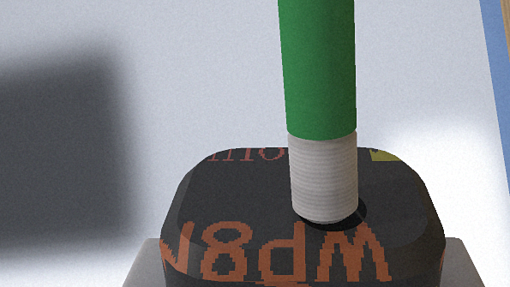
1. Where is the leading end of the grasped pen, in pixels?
(325, 210)
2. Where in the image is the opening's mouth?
(331, 208)
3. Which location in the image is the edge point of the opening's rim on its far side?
(331, 188)
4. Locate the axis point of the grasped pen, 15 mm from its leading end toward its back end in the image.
(319, 87)
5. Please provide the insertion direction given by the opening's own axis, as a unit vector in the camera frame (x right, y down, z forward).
[0.02, 0.91, 0.42]
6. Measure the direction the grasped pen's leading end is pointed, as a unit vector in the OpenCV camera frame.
[0.06, 0.94, 0.33]
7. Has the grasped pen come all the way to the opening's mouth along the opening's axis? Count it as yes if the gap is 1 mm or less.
Yes
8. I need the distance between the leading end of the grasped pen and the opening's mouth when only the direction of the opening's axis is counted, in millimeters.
0
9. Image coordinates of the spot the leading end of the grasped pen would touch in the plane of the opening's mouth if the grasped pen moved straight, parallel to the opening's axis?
(325, 213)
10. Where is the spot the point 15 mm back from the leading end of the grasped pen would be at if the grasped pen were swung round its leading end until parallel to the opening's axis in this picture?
(327, 92)
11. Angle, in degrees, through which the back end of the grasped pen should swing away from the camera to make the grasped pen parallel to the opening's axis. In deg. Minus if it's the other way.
-5.0
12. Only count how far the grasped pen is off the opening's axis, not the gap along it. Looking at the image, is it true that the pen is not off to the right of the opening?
Yes
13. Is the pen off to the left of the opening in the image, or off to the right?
It's off to the left.
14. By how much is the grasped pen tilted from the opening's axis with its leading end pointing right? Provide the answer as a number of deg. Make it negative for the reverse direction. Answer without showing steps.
+3.2
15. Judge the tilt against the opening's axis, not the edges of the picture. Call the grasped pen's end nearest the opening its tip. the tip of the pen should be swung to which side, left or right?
left
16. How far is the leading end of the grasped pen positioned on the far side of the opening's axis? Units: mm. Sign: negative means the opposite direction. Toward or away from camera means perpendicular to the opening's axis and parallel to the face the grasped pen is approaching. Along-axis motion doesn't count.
-1
